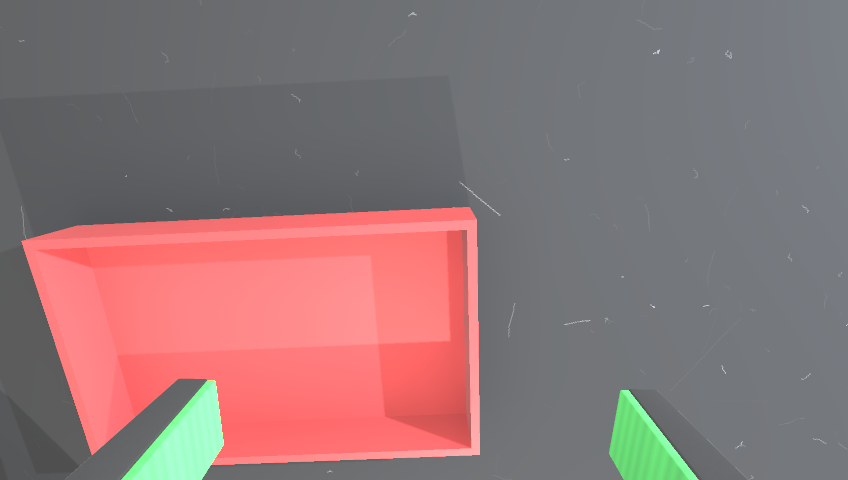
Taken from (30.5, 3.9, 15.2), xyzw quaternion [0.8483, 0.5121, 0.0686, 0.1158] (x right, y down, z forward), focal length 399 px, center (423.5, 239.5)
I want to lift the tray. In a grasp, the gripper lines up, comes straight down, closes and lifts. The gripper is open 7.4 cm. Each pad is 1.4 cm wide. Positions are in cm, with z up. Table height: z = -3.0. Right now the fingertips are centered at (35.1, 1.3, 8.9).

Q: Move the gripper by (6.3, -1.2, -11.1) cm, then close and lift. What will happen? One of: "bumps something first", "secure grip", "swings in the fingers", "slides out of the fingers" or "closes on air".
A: secure grip
